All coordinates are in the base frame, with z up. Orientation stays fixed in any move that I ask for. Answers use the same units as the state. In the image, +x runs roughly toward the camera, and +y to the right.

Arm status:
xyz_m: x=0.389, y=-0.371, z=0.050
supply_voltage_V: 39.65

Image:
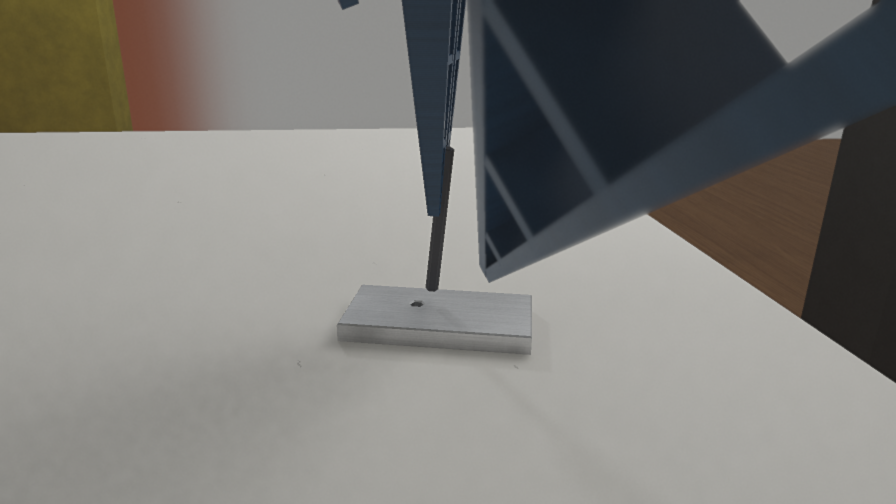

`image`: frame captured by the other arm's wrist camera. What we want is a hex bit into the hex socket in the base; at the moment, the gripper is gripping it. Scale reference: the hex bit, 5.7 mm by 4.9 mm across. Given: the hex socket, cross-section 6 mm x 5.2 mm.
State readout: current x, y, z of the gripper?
x=0.389, y=-0.371, z=0.050
